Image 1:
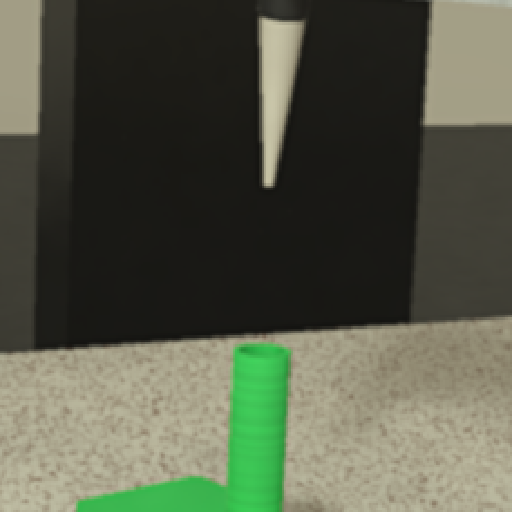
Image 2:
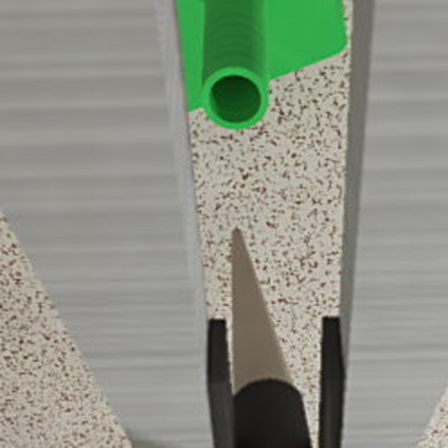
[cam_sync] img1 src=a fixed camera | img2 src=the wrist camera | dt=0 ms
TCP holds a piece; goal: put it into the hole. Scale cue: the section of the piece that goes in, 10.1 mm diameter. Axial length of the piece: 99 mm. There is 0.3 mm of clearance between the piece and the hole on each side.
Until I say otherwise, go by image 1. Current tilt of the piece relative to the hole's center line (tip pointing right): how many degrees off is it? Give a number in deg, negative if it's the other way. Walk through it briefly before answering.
Tip at (268, 184)
30 mm back along its center line: (279, 58)
If it were straight, that would be at (274, 55)
The difference has a component of 4.4 px right
At about 4.39 px/mm, that's 4.4 / 4.39 = 1.0 mm
Its rear end leans asin(1.0 / 30) = 2° that way, so its tip points left
So: -2

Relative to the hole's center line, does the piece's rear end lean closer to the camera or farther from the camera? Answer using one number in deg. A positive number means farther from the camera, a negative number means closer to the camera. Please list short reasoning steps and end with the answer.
If it were straight, the piece would be seen about 79° from end-on
It's seen about 73° from end-on
Its rear end leans 79 - 73 = 6° closer to the camera, so its tip points farther from the camera
So: -6
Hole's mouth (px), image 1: (262, 350)
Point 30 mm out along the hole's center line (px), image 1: (268, 226)
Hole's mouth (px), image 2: (235, 99)
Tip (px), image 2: (236, 232)
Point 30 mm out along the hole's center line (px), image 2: (234, 194)
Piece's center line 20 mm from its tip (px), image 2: (250, 311)
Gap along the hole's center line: 40.2 mm
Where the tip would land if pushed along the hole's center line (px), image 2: (237, 102)
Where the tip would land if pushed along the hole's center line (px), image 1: (260, 350)
